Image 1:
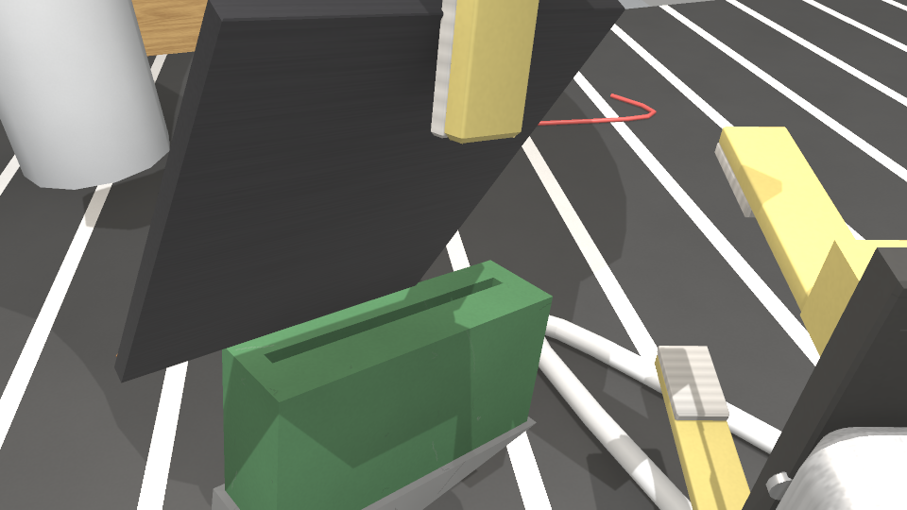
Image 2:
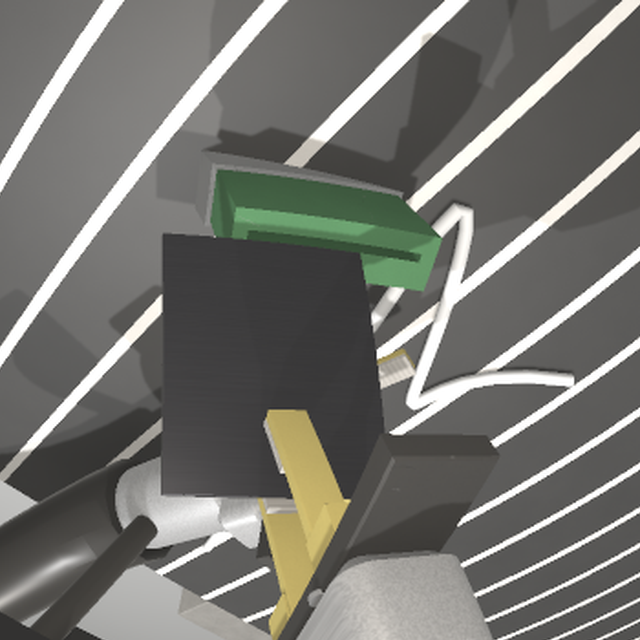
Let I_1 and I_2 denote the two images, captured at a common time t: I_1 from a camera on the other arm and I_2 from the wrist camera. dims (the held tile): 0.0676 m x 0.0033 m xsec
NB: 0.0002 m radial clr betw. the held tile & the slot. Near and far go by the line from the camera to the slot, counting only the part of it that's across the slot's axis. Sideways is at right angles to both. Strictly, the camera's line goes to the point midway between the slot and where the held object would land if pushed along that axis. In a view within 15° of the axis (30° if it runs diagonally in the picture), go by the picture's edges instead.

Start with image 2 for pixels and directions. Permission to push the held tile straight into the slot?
Not yet. Tilt the held tile's rear end 20° to the right and 24° nearer to the camera, pivoting on its leading end. Move the held tile 22 mm to the right and 20 mm further from the camera. Then guide it straight in.
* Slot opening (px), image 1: (397, 314)
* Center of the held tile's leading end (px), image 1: (285, 321)
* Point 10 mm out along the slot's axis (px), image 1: (401, 277)
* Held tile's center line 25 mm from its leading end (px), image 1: (323, 253)
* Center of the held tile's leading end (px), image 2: (264, 243)
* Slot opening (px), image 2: (339, 245)
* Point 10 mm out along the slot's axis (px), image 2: (349, 258)
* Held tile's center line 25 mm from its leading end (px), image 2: (271, 311)
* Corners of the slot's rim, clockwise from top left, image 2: (248, 229), (421, 254), (418, 262), (246, 239)
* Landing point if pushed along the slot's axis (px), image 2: (260, 234)
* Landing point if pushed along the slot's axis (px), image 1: (284, 351)

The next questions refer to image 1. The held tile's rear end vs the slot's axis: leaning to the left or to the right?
Right

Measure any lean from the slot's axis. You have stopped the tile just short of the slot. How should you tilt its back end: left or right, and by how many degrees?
Left, 17°
